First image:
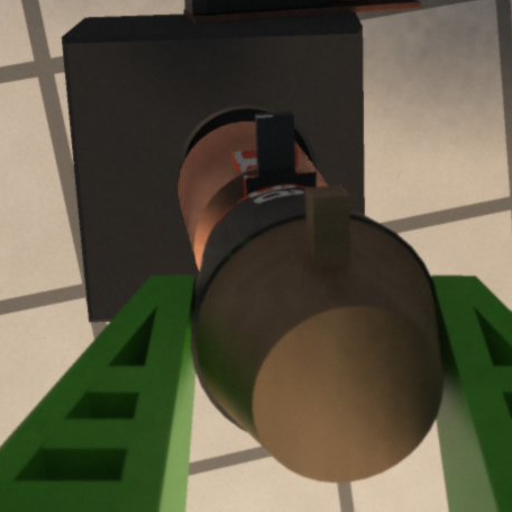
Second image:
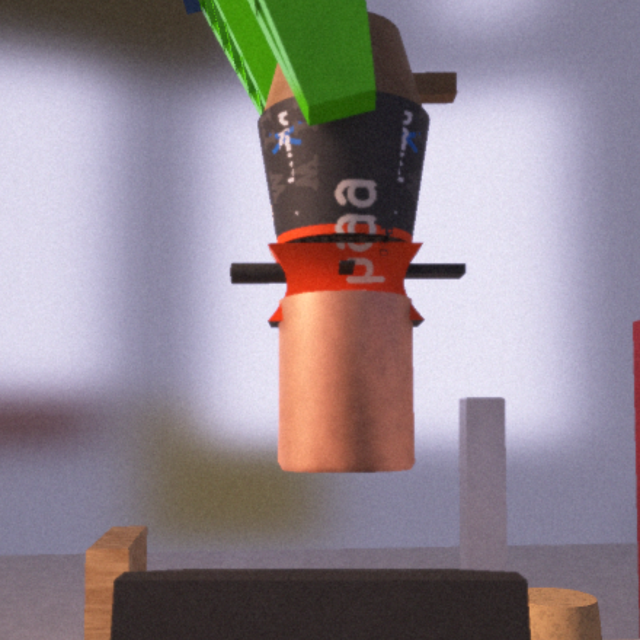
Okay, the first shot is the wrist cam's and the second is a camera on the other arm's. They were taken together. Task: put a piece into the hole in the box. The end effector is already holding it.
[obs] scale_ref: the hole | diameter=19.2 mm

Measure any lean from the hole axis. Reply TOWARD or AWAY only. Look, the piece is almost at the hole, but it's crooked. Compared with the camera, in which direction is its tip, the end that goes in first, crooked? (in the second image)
AWAY
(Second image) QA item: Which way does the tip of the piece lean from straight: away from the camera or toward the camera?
The tip leans 10° away from the camera.
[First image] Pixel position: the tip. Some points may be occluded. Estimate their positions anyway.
[244, 185]
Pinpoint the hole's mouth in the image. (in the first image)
[247, 173]
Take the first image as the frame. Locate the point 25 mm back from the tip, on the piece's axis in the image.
[276, 250]
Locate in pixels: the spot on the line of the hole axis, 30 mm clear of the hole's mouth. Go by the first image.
[240, 244]
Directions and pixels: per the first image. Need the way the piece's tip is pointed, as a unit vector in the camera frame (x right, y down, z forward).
[-0.17, -0.29, 0.94]
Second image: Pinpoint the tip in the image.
[346, 468]
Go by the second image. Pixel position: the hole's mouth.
[330, 570]
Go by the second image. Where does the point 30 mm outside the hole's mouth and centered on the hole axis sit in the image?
[330, 346]
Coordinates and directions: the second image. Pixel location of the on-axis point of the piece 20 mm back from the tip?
[345, 319]
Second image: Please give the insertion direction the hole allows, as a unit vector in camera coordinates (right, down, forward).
[0.00, 0.97, -0.24]
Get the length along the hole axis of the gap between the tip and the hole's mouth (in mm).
13.1 mm
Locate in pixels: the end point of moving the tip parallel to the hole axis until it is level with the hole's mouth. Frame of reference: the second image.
[347, 570]
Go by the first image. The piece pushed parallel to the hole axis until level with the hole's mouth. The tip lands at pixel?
[247, 158]
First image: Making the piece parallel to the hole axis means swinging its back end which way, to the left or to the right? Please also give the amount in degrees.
left, 10 degrees
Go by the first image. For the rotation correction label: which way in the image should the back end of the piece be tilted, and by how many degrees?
Left, 10°
